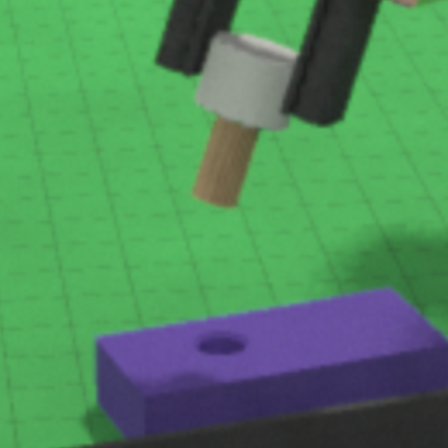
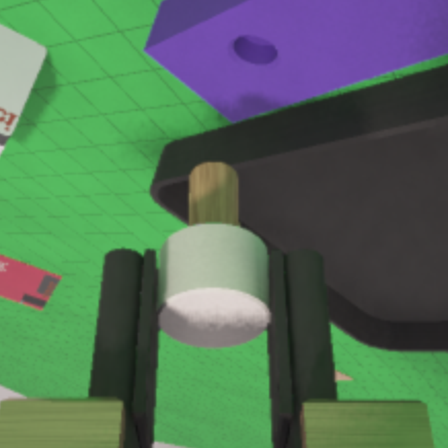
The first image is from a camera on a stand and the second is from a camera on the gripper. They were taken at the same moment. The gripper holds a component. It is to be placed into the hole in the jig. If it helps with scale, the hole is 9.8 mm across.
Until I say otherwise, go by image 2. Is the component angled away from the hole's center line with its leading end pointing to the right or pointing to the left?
Left

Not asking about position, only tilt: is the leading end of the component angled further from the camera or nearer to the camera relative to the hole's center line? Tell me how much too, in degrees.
Further, 15.6°
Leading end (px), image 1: (214, 199)
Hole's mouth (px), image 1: (221, 343)
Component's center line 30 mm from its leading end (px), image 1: (257, 61)
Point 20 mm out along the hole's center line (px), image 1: (219, 253)
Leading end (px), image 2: (213, 178)
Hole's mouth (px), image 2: (254, 54)
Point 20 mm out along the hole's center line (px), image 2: (231, 131)
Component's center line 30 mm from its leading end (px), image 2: (213, 307)
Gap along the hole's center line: 31.6 mm
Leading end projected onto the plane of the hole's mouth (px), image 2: (250, 53)
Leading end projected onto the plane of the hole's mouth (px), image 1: (217, 342)

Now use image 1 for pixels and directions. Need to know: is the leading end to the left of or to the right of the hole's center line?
Left
